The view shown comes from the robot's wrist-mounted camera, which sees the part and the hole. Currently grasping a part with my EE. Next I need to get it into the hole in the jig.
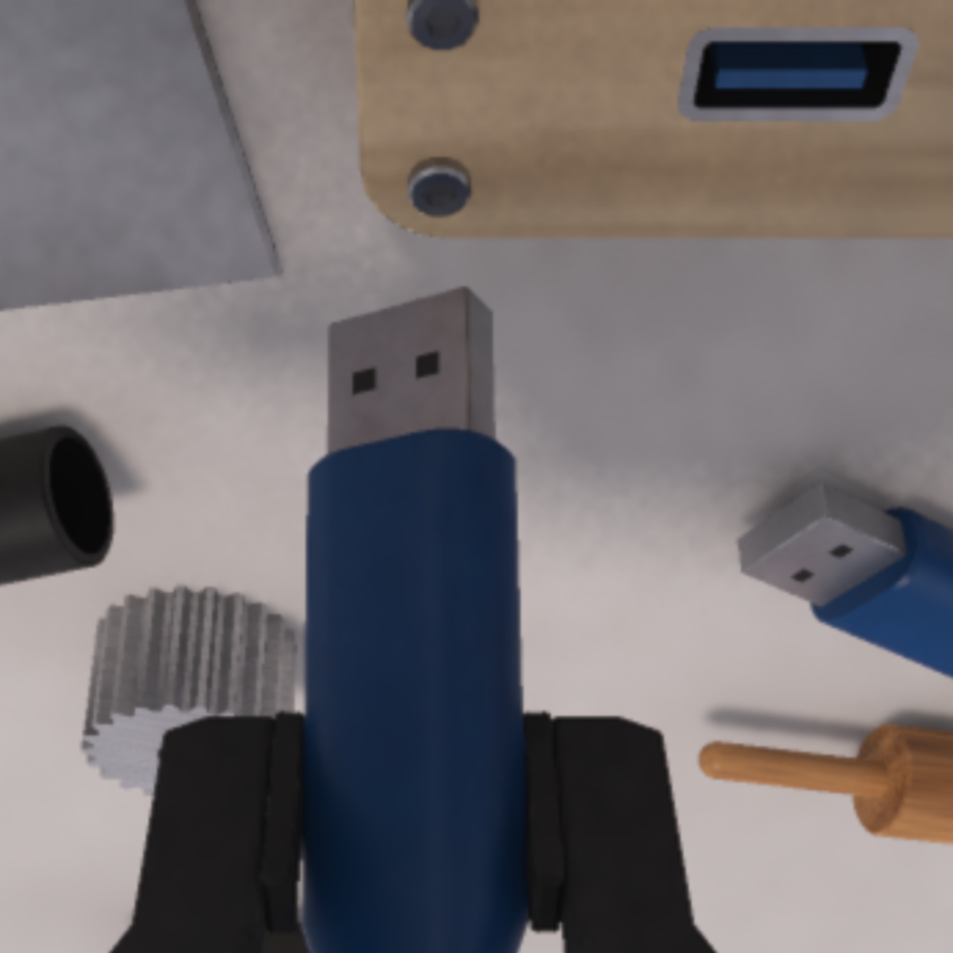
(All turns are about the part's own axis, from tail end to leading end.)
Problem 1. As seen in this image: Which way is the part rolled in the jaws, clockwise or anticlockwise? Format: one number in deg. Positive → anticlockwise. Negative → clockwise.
28
